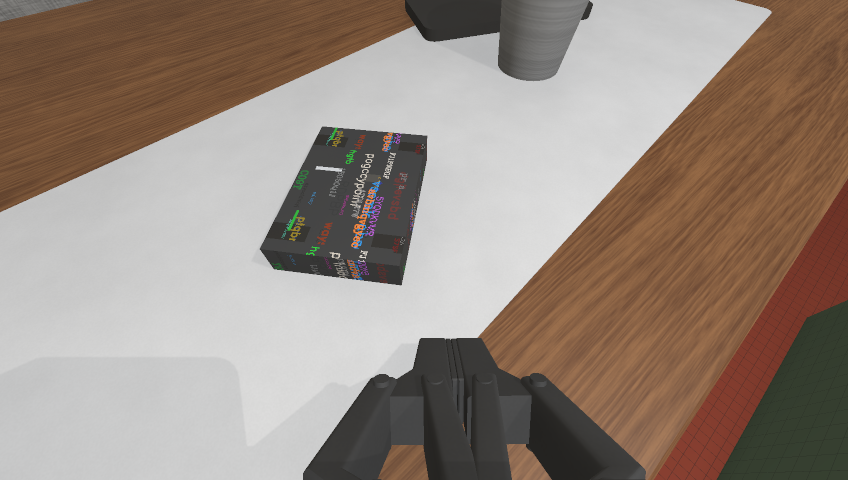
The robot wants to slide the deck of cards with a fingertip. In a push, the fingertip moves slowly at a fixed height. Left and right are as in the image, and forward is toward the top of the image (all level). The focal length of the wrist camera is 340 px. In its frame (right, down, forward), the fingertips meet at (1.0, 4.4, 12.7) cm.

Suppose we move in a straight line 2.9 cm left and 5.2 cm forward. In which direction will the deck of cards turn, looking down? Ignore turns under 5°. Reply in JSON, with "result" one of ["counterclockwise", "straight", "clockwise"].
{"result": "straight"}
